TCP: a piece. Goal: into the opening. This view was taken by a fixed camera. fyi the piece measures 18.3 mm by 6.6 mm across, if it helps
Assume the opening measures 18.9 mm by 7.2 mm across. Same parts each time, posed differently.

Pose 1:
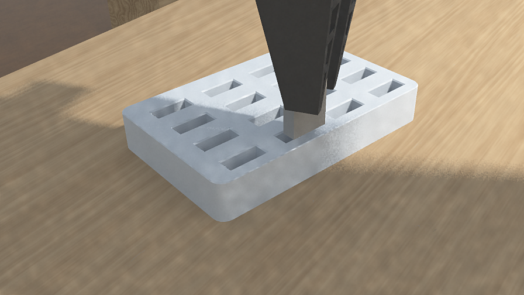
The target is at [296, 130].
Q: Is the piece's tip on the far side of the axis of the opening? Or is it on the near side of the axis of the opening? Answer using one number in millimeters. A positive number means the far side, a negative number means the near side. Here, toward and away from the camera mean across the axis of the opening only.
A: -3.5
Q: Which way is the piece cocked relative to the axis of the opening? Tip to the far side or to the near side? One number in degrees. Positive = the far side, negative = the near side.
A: 2
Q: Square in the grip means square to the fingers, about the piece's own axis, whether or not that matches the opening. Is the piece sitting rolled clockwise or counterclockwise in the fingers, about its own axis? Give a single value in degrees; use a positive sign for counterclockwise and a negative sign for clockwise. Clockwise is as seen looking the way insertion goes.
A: -30
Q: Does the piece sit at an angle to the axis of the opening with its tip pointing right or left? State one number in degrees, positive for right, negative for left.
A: 0
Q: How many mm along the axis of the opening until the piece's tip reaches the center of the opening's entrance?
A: 3.2 mm

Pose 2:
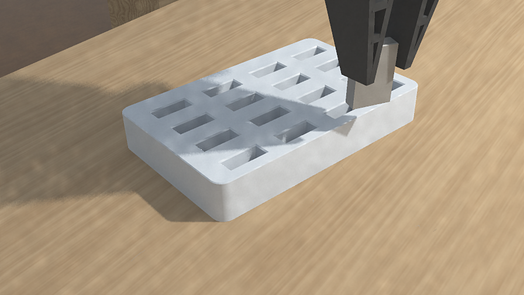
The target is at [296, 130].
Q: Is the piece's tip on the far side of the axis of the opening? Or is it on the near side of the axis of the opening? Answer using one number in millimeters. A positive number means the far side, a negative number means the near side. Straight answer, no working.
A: 8.0
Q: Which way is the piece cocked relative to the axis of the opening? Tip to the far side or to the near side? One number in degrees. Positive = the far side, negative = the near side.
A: 2
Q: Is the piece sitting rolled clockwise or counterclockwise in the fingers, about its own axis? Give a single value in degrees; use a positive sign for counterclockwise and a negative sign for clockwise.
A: -19
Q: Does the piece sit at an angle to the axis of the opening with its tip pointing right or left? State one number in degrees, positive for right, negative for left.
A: -2
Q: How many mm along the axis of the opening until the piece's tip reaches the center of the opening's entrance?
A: 11.3 mm

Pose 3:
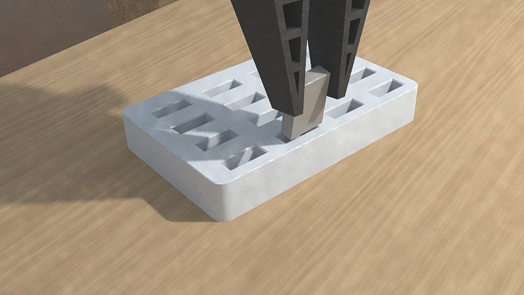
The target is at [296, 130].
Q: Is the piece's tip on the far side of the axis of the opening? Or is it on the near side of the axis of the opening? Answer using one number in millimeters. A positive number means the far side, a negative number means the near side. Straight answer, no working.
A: -1.8
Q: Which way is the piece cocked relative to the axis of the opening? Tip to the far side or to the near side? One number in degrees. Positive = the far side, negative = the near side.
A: 11
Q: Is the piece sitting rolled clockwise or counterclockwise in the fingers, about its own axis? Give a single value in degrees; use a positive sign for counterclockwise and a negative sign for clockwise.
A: 1
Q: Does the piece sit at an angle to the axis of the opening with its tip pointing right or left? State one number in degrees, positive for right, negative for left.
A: -5
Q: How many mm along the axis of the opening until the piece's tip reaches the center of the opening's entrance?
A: 2.8 mm

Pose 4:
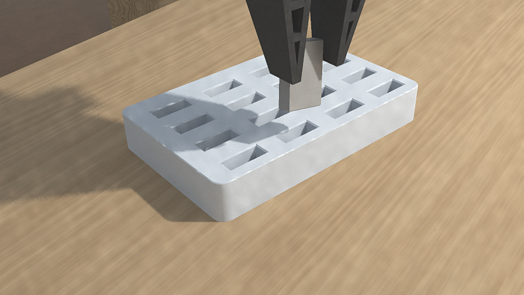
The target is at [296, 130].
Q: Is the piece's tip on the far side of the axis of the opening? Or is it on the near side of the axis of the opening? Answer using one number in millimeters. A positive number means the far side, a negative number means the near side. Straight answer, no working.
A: -3.3
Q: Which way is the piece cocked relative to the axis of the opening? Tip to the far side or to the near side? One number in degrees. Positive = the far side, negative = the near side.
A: -16
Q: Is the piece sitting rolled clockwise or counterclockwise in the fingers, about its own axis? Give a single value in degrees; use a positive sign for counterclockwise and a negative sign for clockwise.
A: 1
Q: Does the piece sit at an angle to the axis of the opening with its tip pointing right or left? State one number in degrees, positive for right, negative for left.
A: -1
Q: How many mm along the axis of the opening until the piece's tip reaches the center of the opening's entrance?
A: 13.9 mm

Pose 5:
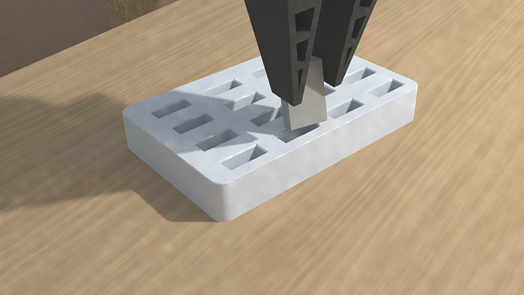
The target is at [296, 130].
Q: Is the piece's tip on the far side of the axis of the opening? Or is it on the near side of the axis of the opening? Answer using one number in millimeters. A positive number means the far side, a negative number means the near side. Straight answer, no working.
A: 2.5
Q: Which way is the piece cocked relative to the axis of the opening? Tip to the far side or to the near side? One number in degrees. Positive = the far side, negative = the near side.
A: -12
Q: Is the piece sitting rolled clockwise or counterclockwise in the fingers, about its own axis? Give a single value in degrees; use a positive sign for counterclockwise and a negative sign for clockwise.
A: -12
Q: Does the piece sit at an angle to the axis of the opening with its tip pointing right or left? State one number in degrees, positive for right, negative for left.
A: 7
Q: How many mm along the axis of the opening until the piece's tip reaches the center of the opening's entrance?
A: 2.1 mm

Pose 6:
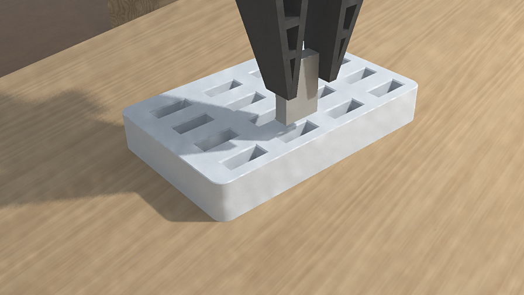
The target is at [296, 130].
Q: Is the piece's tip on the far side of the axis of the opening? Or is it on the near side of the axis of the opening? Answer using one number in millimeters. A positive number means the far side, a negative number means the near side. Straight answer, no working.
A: 0.0
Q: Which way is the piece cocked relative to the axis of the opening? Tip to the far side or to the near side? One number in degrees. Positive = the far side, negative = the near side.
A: 0
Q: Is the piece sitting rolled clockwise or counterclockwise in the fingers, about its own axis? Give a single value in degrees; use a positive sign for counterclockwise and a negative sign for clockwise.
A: 0
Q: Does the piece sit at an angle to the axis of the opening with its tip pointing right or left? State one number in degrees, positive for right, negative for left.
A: 0
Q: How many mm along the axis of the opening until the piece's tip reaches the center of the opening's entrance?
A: 7.5 mm

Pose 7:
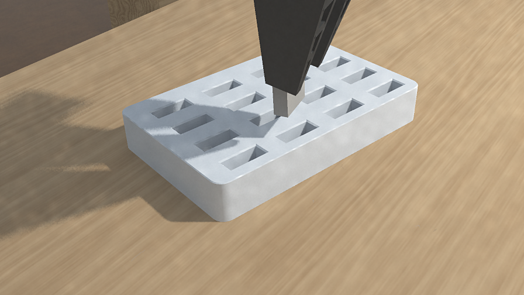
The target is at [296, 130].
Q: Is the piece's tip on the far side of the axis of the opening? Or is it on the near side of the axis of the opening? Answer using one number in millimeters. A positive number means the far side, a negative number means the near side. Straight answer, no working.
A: 3.4
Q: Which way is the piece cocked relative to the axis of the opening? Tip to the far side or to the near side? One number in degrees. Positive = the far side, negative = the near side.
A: 2
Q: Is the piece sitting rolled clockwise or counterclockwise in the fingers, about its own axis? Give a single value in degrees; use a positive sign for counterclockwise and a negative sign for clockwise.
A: 1
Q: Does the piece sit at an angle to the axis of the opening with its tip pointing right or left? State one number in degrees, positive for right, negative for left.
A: 2
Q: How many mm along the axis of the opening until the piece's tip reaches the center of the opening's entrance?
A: 10.6 mm

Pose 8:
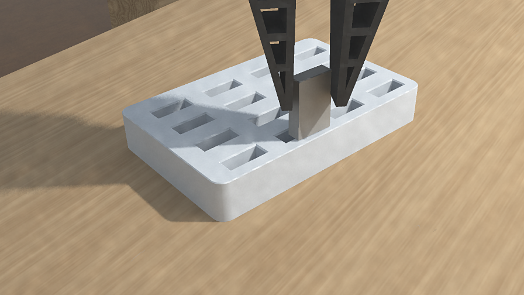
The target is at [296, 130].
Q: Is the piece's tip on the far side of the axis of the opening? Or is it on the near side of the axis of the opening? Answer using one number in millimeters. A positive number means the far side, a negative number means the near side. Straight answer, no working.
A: -0.1
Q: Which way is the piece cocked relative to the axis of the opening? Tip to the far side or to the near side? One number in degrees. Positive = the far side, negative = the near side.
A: 0
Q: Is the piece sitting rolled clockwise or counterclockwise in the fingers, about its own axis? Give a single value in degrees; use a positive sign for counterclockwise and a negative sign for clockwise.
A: 31
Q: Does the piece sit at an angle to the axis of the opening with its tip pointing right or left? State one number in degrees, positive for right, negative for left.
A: 0
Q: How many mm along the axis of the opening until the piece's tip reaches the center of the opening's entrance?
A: 0.1 mm
